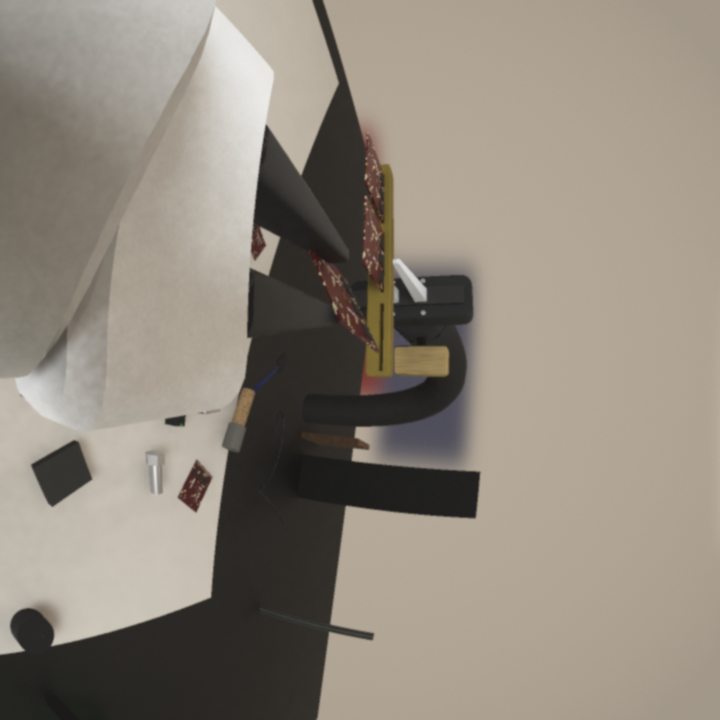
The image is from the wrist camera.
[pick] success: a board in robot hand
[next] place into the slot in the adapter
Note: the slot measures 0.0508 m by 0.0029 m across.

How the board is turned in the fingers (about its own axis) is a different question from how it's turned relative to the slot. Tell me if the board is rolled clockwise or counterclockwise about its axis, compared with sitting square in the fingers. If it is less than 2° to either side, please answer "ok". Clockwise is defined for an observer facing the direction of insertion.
counterclockwise
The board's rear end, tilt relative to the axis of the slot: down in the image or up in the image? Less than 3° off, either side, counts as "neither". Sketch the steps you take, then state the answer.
Leading end at [361, 314]
50 mm back along its center line: [329, 281]
If it were straight, that would be at [331, 288]
The difference has a component of 7.6 px up in the image
At about 2.16 px/mm, that's 7.6 / 2.16 = 3.5 mm
Its rear end leans asin(3.5 / 50) = 4° that way, so its leading end points down in the image
So: up
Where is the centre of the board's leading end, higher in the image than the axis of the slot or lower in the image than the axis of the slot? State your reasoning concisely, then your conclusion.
Leading end at [361, 314], slot at [381, 336]
Gap along the axis ≈ 58.8 mm
Pushed straight in, it lands at [381, 333]
Its miss has a component of 3.6 px up in the image
Scale that way ≈ 1.33 px/mm
Offset = 3.6 / 1.33 = 2.7 mm
So: higher
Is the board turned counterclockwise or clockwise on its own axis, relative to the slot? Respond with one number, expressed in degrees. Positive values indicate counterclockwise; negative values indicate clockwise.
27
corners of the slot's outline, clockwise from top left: [380, 303], [383, 303], [382, 371], [378, 371]
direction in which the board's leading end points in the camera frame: [0.28, 0.17, 0.95]
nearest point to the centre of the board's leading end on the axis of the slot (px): [361, 319]
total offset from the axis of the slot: 2.7 mm
